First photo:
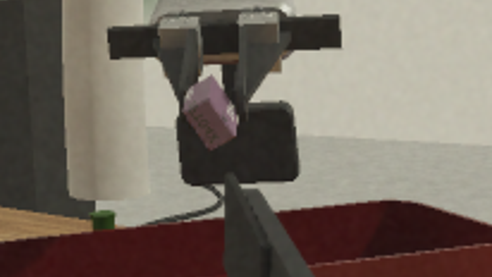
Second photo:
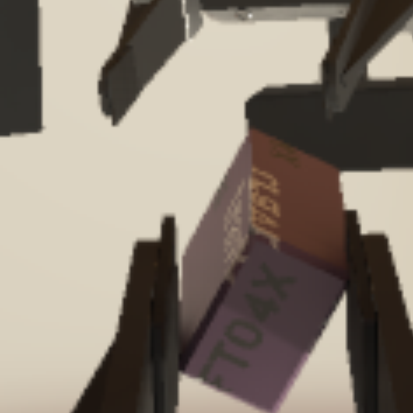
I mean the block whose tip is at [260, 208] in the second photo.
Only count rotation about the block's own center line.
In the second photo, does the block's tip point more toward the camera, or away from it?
away
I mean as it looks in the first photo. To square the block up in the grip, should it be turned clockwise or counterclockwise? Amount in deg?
clockwise, 29°
